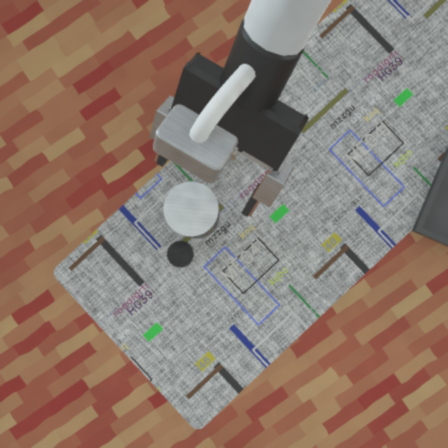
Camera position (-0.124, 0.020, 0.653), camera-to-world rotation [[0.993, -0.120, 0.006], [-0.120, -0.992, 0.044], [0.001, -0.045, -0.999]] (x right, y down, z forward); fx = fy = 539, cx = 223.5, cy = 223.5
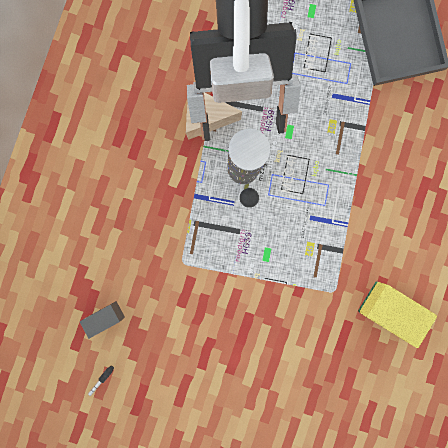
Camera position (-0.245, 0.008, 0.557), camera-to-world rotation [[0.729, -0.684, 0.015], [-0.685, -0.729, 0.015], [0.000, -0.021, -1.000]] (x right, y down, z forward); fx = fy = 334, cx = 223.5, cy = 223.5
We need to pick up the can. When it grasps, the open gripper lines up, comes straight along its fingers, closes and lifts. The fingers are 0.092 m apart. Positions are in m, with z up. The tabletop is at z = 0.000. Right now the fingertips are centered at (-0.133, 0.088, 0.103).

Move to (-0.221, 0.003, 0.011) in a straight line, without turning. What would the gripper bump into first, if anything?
The can
